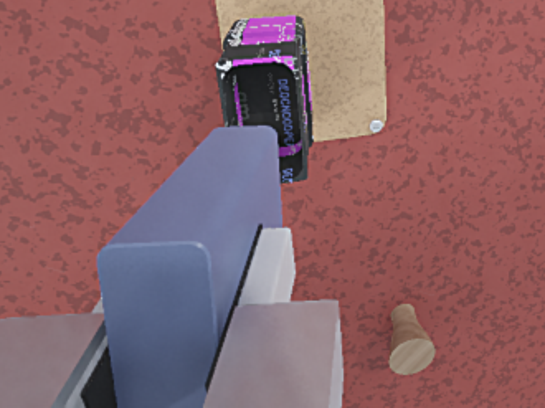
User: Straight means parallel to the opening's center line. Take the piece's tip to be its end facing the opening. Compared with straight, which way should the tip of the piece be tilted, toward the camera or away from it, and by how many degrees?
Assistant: Toward the camera, 5°

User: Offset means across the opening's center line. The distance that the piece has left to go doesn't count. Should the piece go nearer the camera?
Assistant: No

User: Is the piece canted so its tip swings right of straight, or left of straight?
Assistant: Right
